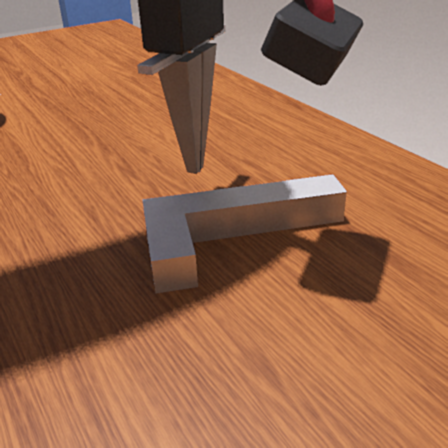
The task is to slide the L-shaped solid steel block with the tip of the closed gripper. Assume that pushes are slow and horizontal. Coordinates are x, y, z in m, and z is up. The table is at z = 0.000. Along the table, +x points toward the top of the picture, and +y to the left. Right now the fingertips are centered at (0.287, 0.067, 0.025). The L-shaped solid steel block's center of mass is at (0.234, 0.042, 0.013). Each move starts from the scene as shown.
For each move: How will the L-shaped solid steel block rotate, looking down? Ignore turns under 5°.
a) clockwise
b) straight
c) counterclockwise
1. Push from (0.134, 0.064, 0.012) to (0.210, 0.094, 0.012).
a
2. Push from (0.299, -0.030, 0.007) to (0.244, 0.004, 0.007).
a
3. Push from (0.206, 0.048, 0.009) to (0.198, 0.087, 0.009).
a
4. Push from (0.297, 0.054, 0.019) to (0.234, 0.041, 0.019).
b
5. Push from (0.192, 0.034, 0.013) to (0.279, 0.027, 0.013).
c
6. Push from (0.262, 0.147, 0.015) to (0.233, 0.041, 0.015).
c
